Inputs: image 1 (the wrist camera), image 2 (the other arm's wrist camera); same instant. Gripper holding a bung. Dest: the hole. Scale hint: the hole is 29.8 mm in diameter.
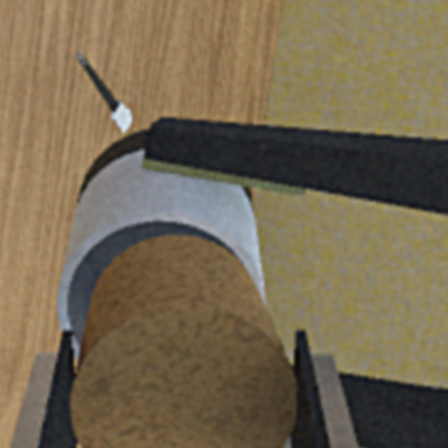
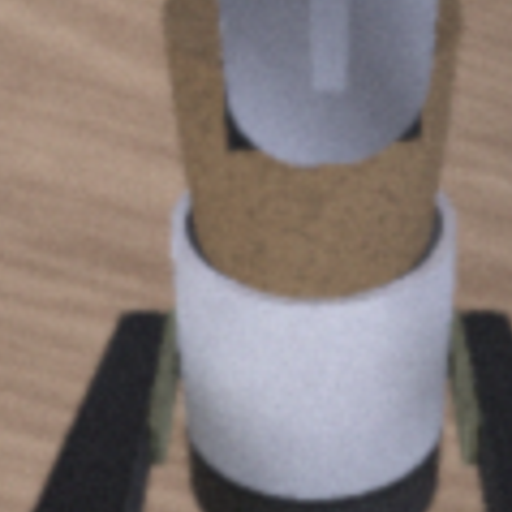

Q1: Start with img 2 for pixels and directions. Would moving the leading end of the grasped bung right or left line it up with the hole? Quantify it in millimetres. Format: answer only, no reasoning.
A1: 0.0 mm
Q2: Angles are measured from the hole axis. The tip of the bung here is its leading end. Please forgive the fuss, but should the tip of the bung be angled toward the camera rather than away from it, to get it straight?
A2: Yes
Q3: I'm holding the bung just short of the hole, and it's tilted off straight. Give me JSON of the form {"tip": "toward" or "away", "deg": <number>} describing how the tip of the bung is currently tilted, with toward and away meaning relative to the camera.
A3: {"tip": "away", "deg": 3}
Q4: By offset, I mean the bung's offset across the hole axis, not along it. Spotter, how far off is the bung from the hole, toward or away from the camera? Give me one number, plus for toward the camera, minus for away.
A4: +2.2 mm
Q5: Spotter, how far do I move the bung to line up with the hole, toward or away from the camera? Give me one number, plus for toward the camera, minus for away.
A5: -2.2 mm
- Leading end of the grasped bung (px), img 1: (175, 312)
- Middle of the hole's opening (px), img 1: (161, 307)
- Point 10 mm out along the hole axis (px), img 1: (160, 338)
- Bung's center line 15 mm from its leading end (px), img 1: (180, 360)
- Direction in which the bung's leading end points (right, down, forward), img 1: [-0.05, -0.43, 0.90]
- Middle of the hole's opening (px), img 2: (314, 219)
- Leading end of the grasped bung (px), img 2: (313, 223)
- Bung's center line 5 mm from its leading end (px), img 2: (313, 188)
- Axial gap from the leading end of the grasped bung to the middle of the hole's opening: 0.9 mm
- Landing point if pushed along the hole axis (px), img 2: (313, 230)
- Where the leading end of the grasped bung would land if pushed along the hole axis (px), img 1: (175, 309)
